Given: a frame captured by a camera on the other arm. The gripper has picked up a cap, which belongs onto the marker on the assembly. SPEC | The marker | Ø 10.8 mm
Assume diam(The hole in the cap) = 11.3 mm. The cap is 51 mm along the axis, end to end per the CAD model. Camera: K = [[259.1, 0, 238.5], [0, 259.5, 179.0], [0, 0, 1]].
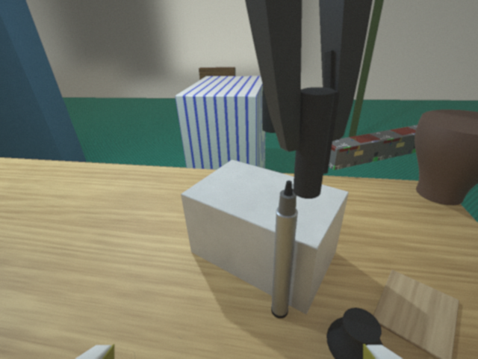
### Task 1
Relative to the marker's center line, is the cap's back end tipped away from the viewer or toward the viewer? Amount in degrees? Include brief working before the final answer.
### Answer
If it were straight, the cap would be seen about 57° from end-on
It's seen about 56° from end-on
Its back end leans 57 - 56 = 1° toward the viewer, so its lower end points away from the viewer
=> Toward, 1°
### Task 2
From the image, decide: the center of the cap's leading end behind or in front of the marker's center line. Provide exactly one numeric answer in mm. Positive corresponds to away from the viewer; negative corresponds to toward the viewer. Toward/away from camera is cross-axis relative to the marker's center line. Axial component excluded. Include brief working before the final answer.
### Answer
Lower end at [306, 191], marker at [289, 181]
Gap along the axis ≈ 0.3 mm
Pushed straight on, it lands at [306, 191]
Its miss has a component of 8.3 px toward the viewer
Scale that way ≈ 0.98 px/mm
Offset = 8.3 / 0.98 = 8.5 mm
=> -8.5
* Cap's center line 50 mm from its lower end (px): [316, 94]
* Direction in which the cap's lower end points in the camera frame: [0.05, 0.85, 0.52]
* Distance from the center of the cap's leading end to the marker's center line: 13.0 mm
